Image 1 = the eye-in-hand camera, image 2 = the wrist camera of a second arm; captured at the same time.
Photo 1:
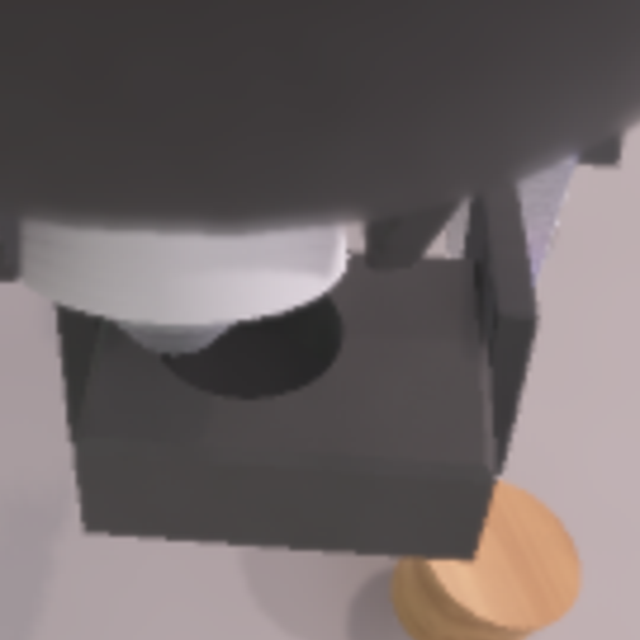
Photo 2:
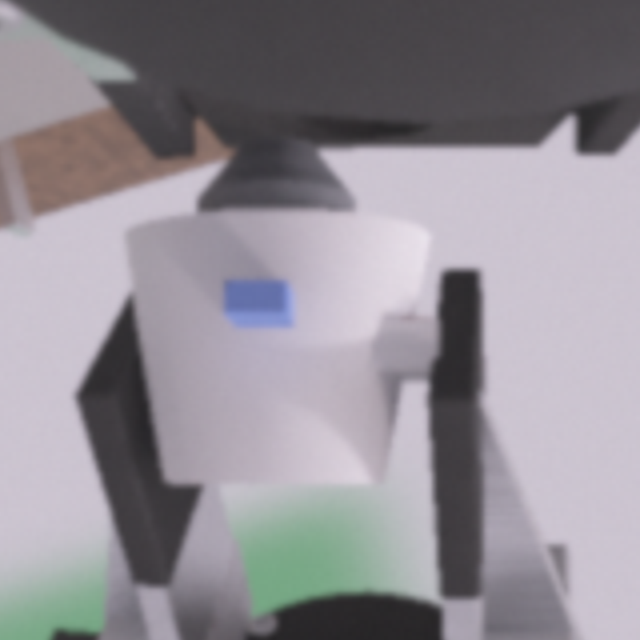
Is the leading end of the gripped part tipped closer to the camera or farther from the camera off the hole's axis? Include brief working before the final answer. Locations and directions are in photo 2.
If it were straight, the gripped part would be seen about 81° from end-on
It's seen about 73° from end-on
Its tail end leans 81 - 73 = 8° closer to the camera, so its leading end points farther from the camera
Answer: Farther
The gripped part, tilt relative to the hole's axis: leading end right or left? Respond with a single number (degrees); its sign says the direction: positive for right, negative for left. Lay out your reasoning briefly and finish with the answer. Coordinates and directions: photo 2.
Leading end at x=277, y=149
30 mm back along its center line: x=274, y=396
If it were straight, that would be at x=277, y=396
The difference has a component of 1.9 px left
At about 8.43 px/mm, that's 1.9 / 8.43 = 0.2 mm
Its tail end leans asin(0.2 / 30) = 0° that way
Answer: 0
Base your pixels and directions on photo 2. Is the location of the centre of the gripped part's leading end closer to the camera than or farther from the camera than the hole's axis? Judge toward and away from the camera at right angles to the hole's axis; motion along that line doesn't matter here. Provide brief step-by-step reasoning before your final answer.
Photo 2: leading end at x=277, y=149, hole at x=340, y=124
Photo 1: leading end at x=175, y=328, hole at x=247, y=327
Let g be the gap along the axis, d the offset away from photo 2's camera, and s the offset to the right in photo 2
s ≈ -7.6 mm
In photo 2 it looks 2.9 mm out along the axis: 0.98 g + 0.19 d + 0.01 s = 2.9
In photo 1 it looks -0.2 mm out along the axis: 0.71 g - 0.7 d - 0.08 s = -0.2
Solving: g = 2.4 mm, d = 3.5 mm
Answer: Farther
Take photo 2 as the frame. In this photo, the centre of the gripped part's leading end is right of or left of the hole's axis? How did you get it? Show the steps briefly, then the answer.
Leading end at x=277, y=149, hole at x=340, y=124
Gap along the axis ≈ 2.3 mm
Pushed straight in, it lands at x=277, y=130
Its miss has a component of 63.5 px left
Scale that way ≈ 8.31 px/mm
Offset = 63.5 / 8.31 = 7.6 mm
Answer: Left
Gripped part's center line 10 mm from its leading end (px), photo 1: x=174, y=253
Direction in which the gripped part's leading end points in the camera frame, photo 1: [0.01, 0.74, 0.67]
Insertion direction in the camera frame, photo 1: [0.03, 0.65, 0.76]
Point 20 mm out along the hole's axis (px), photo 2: x=341, y=293
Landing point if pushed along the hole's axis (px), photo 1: x=175, y=343
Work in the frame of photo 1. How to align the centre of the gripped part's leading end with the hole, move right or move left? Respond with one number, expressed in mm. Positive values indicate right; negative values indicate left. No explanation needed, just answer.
+8.1
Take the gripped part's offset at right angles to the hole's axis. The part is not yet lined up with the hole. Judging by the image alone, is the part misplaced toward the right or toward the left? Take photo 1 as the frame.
Toward the left
